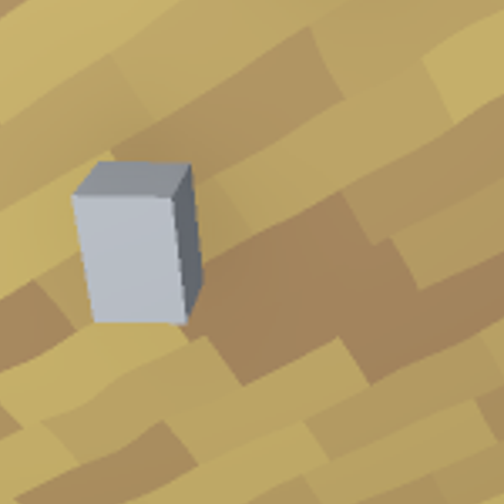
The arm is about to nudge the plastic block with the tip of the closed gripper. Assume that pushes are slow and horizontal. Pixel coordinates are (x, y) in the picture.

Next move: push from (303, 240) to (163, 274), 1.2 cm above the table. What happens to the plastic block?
It slides, and turns clockwise by about 30° (seen from above).

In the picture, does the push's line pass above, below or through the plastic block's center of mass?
Below it

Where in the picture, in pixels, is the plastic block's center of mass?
(142, 242)
